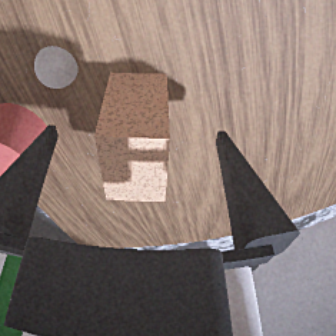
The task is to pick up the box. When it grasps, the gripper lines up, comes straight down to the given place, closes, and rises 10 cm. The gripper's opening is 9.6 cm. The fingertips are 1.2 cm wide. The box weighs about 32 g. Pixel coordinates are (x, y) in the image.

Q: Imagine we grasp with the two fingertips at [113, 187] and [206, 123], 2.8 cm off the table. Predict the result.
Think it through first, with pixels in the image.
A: Way in: clear.
The fingers overlap it by 2.9 cm from their tips.
They meet a corner or a slope.
That's too steep for friction to hold.
Answer: It slips out of the fingers as they lift.
